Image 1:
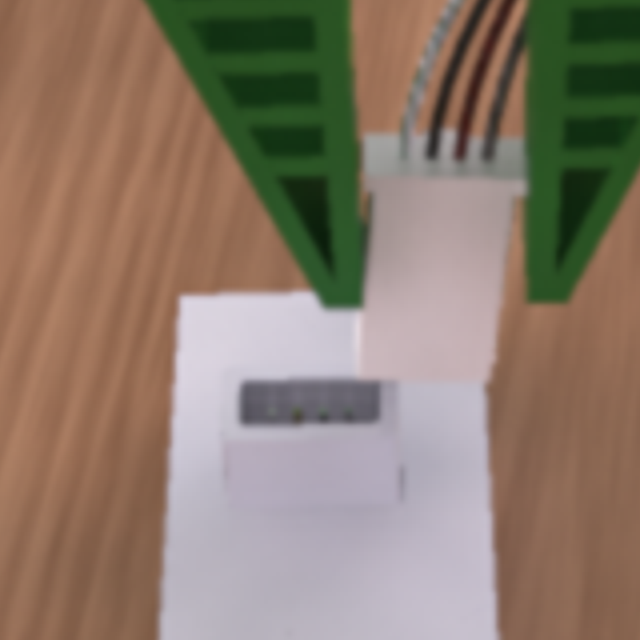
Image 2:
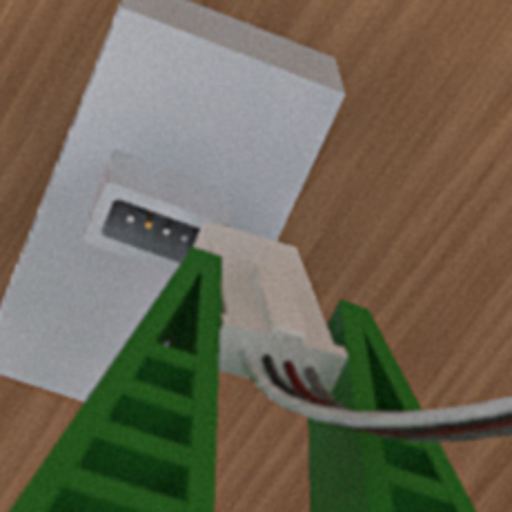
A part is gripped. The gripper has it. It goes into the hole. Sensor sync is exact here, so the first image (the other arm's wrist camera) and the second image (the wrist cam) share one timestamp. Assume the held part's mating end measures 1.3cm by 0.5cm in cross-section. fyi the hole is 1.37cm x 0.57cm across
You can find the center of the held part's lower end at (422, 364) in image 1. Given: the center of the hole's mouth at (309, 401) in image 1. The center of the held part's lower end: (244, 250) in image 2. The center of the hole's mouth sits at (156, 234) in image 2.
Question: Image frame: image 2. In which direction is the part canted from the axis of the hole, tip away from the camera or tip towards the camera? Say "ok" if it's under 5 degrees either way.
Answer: ok

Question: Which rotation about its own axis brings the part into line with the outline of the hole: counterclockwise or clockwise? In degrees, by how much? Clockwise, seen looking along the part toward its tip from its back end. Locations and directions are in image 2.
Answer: 1 degree clockwise

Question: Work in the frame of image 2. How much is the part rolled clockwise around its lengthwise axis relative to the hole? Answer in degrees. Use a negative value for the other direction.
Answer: -1

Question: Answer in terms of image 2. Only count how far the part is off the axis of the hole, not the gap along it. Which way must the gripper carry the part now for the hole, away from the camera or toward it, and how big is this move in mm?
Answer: Toward the camera, 1 mm.

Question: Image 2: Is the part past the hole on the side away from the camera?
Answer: Yes

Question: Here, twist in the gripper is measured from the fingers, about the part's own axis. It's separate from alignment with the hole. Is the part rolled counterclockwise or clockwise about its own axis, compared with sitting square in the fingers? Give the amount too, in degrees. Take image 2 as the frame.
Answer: 1 degree counterclockwise
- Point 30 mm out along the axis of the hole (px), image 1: (291, 187)
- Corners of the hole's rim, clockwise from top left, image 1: (239, 380), (379, 376), (380, 423), (237, 426)
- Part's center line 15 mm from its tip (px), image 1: (434, 254)
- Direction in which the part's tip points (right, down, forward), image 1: [-0.06, 0.72, 0.69]
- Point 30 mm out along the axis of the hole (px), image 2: (142, 362)
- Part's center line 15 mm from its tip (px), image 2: (261, 306)
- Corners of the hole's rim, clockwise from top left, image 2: (114, 197), (214, 233), (198, 269), (99, 234)
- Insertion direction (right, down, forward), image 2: [-0.04, -0.33, 0.94]
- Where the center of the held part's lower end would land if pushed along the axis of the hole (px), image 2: (244, 244)
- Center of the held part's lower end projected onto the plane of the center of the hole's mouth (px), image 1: (422, 375)
